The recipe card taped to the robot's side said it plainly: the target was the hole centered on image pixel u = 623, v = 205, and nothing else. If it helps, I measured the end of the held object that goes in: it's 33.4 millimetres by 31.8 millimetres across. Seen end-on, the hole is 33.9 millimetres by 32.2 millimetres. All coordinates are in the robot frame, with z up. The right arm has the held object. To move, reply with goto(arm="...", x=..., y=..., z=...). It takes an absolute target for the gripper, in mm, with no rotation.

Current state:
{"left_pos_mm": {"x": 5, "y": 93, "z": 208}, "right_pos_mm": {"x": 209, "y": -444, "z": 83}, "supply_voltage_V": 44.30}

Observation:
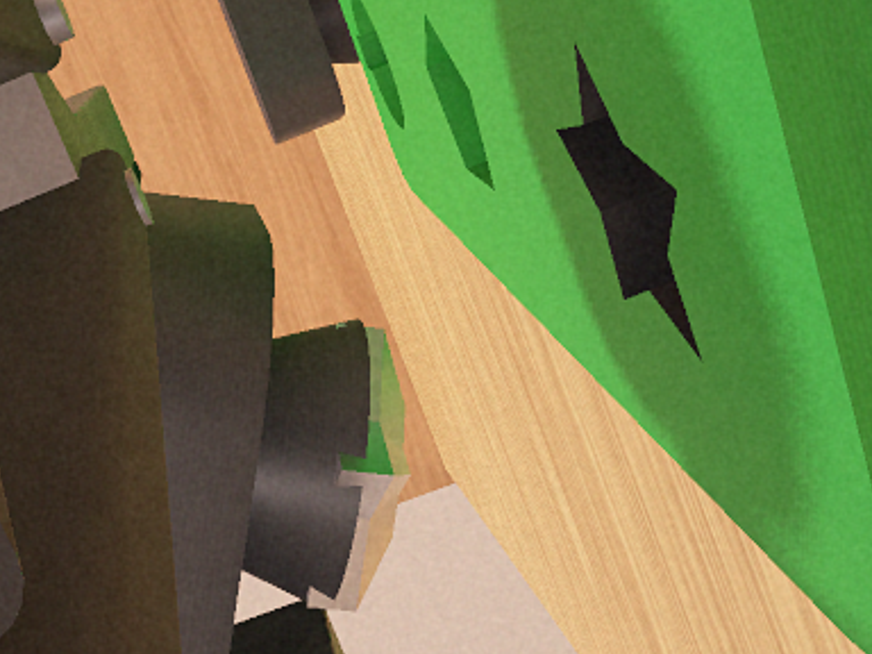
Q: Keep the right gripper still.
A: goto(arm="right", x=209, y=-444, z=83)
